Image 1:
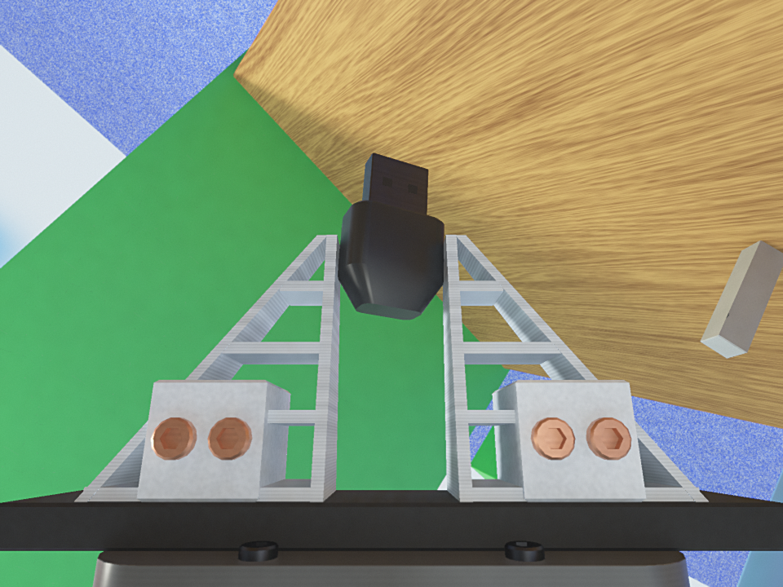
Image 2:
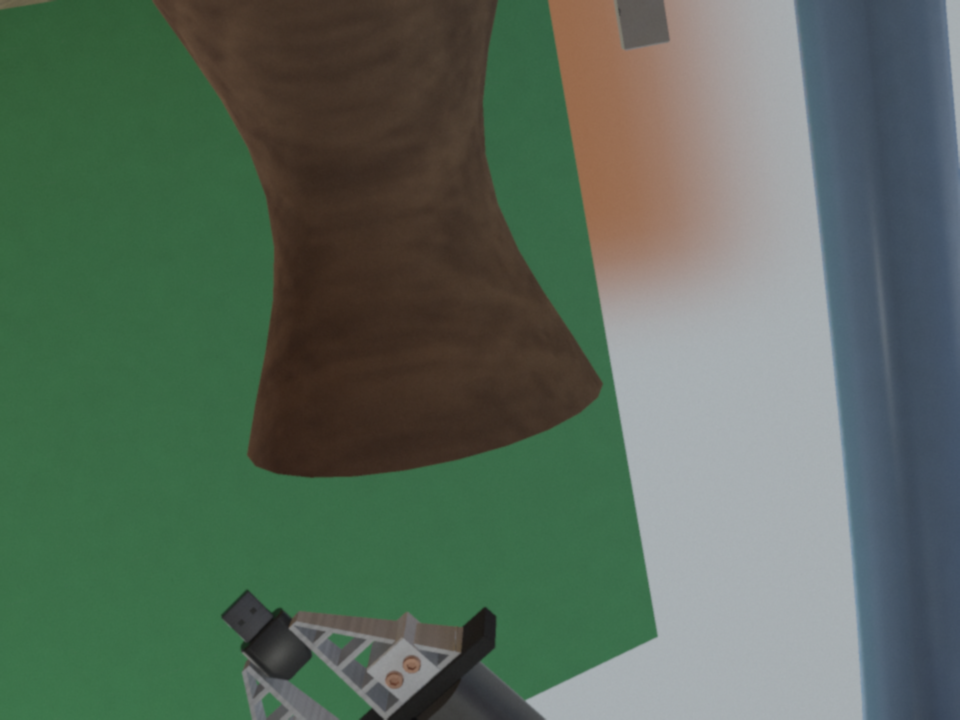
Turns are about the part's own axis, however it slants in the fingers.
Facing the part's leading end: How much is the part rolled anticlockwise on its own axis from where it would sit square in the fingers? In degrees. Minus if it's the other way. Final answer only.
23
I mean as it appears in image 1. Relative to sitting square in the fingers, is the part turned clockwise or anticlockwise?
clockwise
